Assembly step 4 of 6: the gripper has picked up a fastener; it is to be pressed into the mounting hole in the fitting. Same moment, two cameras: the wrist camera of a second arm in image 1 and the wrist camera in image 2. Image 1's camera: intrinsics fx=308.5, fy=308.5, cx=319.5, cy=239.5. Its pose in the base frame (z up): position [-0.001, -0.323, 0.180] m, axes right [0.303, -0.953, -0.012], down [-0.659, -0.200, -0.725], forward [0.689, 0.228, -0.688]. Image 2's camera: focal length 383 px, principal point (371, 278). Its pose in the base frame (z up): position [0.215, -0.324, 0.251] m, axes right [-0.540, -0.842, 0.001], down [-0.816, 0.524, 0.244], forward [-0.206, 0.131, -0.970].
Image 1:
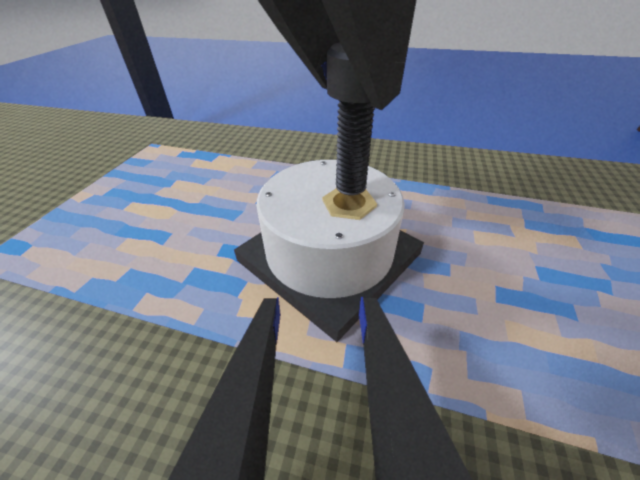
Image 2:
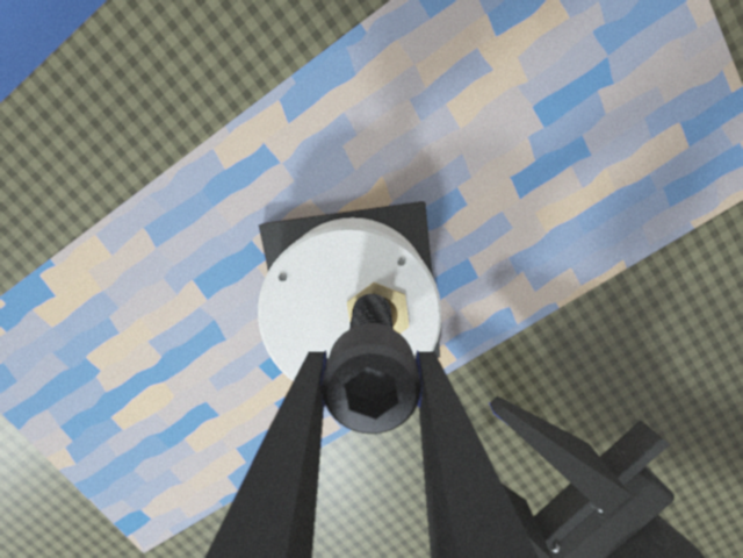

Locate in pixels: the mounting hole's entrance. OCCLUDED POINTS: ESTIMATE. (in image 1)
(349, 200)
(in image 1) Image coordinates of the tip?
(350, 187)
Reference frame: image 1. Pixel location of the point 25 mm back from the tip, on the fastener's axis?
(353, 150)
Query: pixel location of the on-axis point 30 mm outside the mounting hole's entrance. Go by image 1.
(352, 157)
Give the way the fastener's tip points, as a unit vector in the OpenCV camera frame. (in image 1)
[0.01, 0.73, 0.69]
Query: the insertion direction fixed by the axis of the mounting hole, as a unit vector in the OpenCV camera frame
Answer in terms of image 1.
[0.01, 0.73, 0.69]
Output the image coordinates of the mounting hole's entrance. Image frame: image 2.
(378, 315)
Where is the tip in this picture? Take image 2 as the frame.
(371, 311)
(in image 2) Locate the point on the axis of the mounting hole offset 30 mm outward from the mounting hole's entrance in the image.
(379, 338)
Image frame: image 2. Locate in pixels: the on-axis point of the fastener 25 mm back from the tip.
(371, 330)
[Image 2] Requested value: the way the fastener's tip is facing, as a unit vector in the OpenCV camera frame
[0.00, -0.24, 0.97]
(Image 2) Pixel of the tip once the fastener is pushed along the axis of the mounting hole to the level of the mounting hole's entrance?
(371, 307)
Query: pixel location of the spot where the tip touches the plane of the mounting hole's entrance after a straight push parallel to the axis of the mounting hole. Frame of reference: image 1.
(350, 195)
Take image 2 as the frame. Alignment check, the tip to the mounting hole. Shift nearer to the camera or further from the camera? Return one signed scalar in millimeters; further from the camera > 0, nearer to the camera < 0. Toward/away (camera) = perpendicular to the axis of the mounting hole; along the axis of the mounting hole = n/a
+4.4
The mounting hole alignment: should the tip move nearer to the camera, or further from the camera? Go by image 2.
Further
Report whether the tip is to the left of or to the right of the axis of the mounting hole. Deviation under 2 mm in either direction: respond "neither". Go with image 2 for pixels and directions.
Left
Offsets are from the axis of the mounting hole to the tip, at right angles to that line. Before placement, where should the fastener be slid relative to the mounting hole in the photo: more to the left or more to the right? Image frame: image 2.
It should be slid more to the right.
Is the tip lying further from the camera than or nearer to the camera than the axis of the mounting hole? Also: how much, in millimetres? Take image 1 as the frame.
5.5 mm further
